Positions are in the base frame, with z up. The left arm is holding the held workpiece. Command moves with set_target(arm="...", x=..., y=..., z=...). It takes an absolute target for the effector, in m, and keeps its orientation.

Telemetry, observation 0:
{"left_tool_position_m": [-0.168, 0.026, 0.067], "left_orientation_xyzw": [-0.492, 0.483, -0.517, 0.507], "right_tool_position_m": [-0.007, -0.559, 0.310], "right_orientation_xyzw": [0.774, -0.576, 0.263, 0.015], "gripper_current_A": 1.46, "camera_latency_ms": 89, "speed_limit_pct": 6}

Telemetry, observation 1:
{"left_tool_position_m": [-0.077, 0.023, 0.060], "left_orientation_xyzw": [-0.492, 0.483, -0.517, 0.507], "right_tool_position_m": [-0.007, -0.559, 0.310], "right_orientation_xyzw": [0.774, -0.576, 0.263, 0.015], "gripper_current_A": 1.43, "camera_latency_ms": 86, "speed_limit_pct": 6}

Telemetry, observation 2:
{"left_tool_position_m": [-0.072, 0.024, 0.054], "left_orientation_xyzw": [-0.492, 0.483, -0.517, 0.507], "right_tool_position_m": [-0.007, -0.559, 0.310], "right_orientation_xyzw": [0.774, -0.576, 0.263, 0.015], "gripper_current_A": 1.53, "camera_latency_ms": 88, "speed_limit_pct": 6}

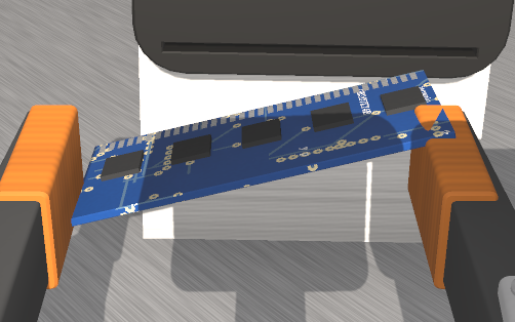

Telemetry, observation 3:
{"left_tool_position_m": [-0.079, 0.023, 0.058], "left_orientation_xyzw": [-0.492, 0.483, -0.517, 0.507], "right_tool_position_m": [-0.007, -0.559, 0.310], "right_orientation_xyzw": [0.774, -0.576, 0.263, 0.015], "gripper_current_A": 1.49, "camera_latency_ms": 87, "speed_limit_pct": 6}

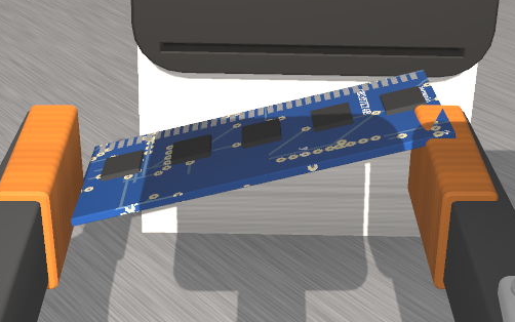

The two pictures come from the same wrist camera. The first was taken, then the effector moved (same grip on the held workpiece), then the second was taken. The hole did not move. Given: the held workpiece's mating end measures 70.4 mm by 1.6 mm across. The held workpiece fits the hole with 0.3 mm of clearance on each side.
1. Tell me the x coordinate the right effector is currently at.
-0.007 m
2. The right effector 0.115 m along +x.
set_target(arm="right", x=0.108, y=-0.559, z=0.310)
